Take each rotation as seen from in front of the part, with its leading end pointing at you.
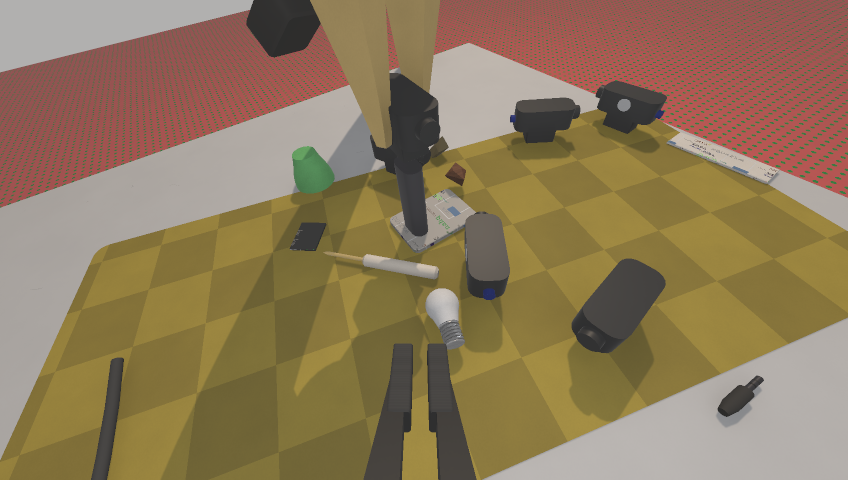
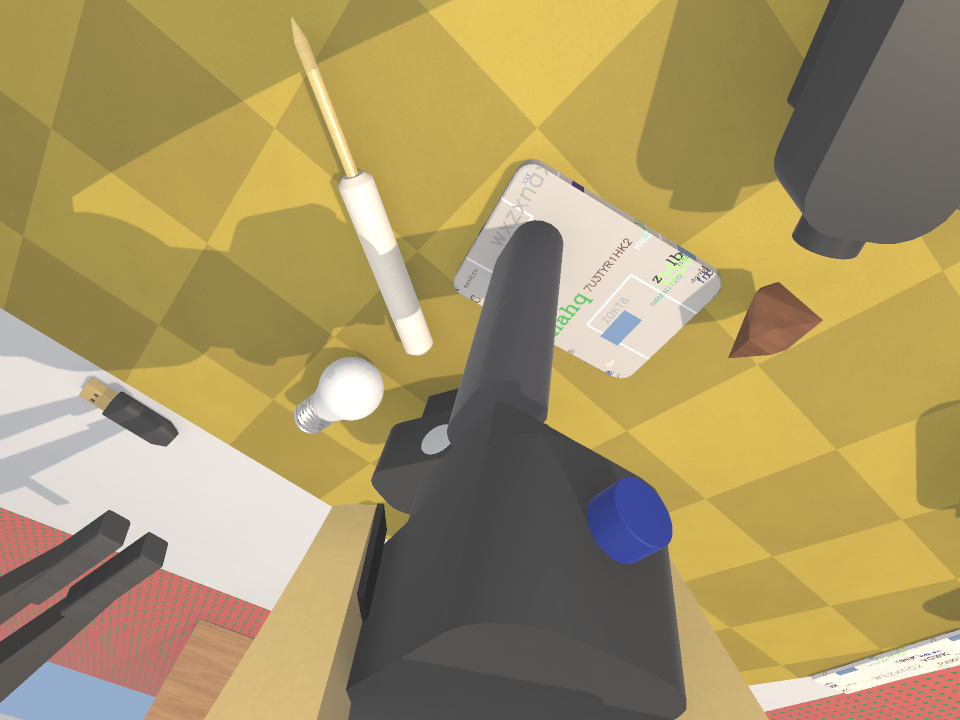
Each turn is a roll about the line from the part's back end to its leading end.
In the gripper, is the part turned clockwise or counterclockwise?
Counterclockwise

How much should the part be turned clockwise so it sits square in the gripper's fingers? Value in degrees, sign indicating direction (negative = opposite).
30
